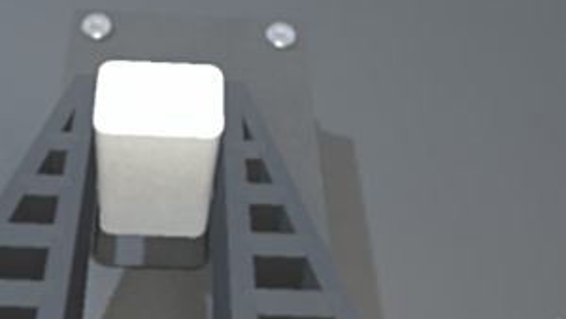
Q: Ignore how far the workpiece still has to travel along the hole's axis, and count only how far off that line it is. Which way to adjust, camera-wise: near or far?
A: Near.

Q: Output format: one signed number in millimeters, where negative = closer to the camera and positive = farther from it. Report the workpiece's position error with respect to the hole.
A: 0.6

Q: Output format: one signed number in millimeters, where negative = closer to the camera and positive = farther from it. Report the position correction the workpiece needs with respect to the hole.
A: -0.6
